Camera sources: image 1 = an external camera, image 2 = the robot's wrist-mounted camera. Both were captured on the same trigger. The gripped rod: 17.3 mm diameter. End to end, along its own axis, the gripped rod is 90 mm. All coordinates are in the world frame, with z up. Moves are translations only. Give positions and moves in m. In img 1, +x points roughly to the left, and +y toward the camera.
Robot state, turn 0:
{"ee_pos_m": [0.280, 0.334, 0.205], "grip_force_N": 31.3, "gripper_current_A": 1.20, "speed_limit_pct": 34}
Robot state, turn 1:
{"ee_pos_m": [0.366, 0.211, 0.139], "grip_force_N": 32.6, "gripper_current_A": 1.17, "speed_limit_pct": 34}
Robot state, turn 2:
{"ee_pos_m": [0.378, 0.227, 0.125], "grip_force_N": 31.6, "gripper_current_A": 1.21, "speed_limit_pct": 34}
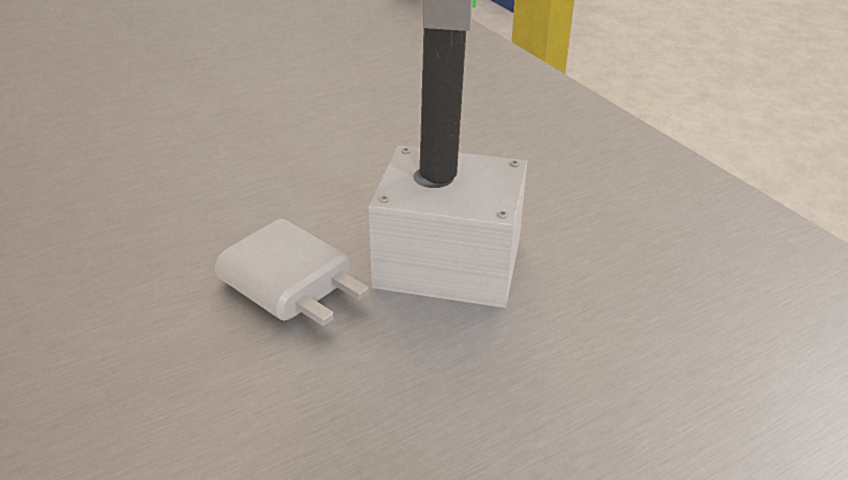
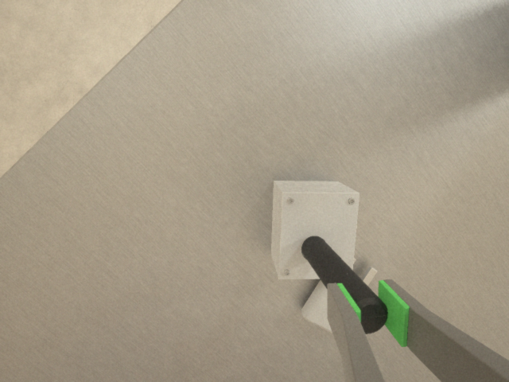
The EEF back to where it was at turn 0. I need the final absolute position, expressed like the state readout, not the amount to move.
[0.280, 0.334, 0.205]
